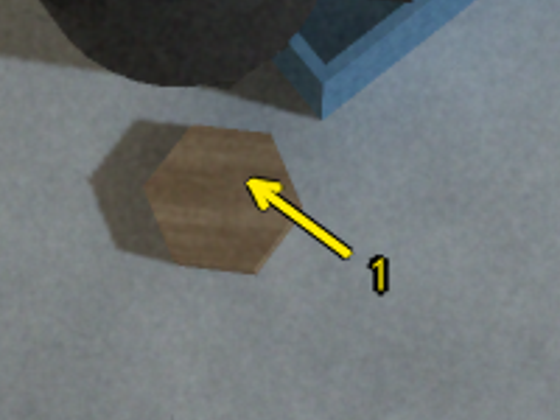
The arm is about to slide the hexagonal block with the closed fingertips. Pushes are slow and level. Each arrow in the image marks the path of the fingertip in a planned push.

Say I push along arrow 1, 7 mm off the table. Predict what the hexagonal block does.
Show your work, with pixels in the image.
The push goes from (346, 253) to (252, 183).
In the image, it goes mostly left.
The center of mass is at (224, 200).
The push's line passes above the center of mass.
Pushing left, above the center of mass, turns it counterclockwise.
Answer: It slides, and turns counterclockwise by about 30° (seen from above).
